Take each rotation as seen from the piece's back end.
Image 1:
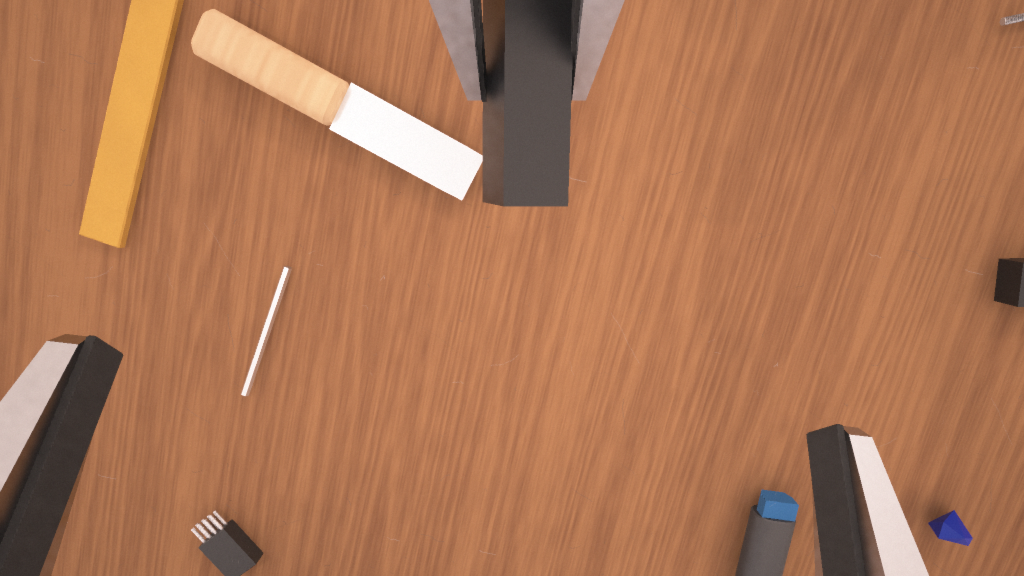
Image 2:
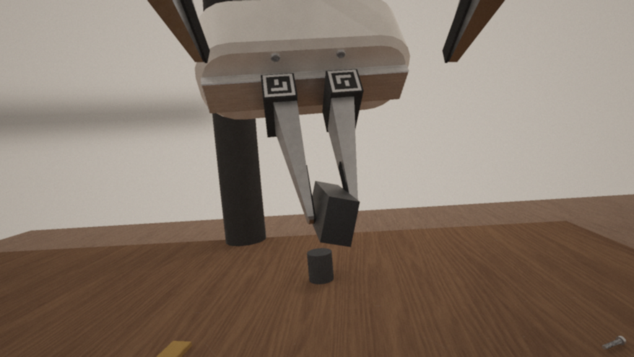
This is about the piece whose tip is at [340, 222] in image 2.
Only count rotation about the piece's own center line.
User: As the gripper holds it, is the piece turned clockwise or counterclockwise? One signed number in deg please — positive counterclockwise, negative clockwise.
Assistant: 16
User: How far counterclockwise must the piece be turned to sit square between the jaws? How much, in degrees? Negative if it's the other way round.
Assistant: -16
